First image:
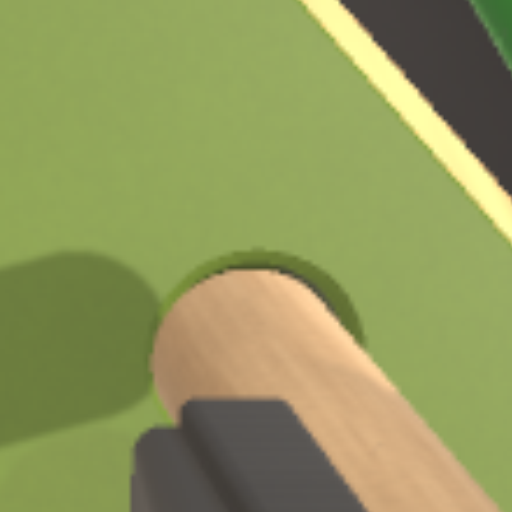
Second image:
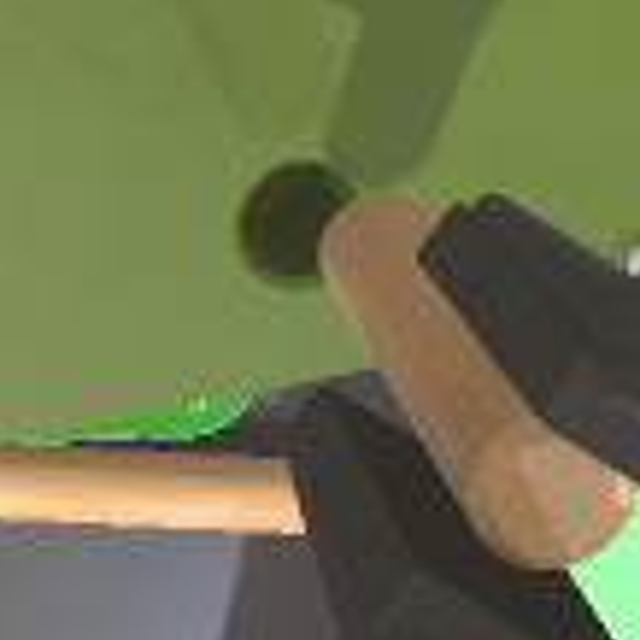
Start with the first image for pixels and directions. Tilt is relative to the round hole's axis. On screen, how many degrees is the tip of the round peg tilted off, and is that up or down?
7°, up

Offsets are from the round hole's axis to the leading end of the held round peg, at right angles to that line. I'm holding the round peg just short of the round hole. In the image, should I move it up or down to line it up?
down

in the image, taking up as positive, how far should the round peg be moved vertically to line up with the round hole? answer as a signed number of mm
-2.3 mm

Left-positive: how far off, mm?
3.0 mm
